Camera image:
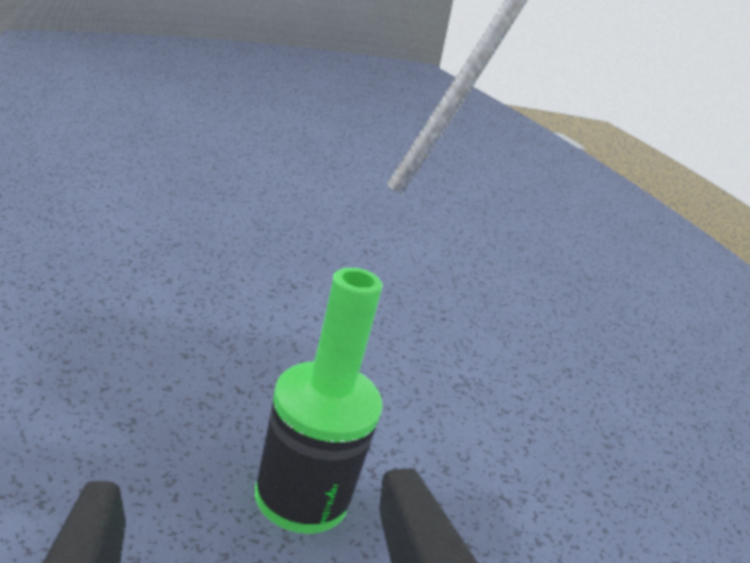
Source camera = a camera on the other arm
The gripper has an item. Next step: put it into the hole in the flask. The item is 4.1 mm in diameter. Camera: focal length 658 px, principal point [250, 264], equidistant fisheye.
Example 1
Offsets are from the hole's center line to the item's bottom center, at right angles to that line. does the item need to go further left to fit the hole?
yes
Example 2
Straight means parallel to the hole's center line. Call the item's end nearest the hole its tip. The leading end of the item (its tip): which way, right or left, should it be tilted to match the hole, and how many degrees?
Right, 20°
